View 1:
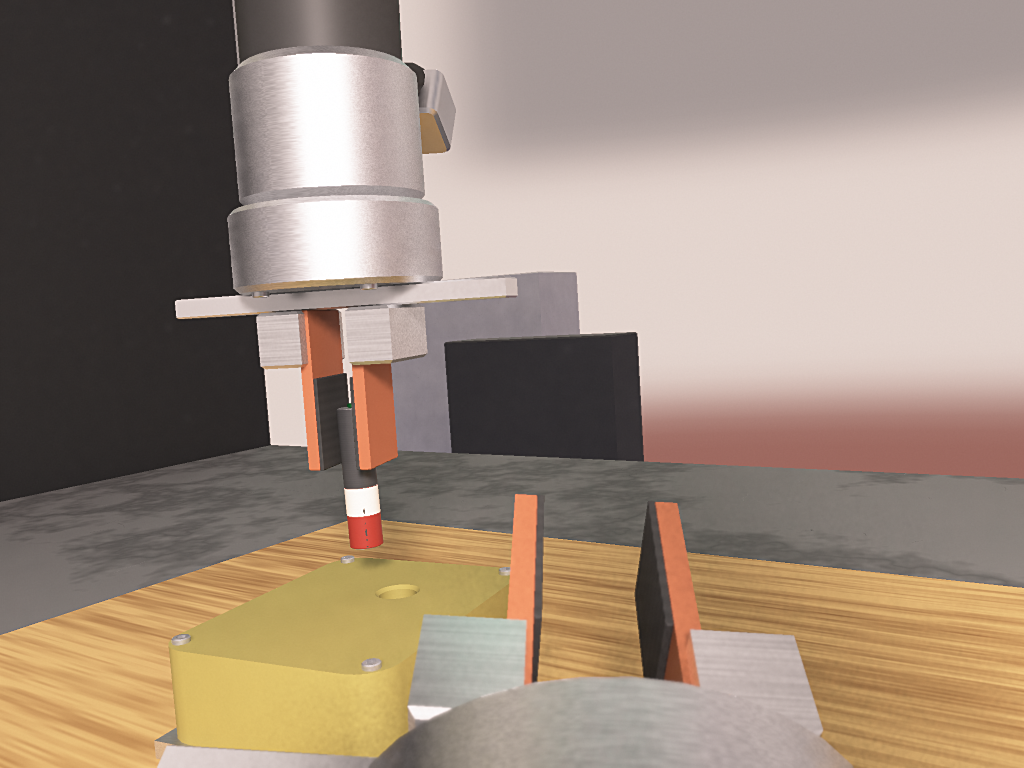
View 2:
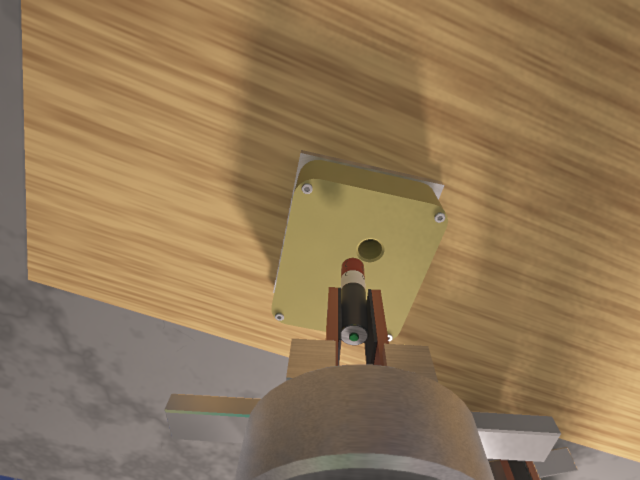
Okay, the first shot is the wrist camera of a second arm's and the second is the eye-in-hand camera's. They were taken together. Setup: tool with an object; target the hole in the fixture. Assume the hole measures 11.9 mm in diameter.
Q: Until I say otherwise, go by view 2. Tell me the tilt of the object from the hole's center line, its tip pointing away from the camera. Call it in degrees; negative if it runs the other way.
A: 0.4
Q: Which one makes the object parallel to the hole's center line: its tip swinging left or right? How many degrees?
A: 1.4° left
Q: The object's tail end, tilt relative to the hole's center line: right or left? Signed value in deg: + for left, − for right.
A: 1.4
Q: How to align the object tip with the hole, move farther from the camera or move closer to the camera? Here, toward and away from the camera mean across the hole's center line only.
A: Farther
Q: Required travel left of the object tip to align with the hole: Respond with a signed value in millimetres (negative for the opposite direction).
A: -9.0
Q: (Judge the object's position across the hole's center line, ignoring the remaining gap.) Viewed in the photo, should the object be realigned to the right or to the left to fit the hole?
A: Right
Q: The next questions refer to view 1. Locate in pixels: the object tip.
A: (366, 545)
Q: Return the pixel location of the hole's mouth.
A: (397, 591)
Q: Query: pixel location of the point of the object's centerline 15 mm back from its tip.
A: (362, 498)
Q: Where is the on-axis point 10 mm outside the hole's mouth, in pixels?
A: (395, 560)
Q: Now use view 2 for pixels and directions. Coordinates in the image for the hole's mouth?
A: (370, 250)
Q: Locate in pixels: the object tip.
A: (352, 266)
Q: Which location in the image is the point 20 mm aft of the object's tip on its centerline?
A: (353, 293)
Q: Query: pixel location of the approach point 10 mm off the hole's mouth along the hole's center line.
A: (371, 261)
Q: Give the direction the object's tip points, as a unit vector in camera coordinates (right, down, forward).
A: [0.06, -0.50, 0.86]
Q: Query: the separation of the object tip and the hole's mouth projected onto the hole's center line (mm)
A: 14.8
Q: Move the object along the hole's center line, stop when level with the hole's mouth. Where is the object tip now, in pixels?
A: (351, 249)
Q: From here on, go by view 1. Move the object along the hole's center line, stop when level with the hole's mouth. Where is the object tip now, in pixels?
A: (370, 591)
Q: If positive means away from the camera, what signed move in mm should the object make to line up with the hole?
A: -3.6 mm
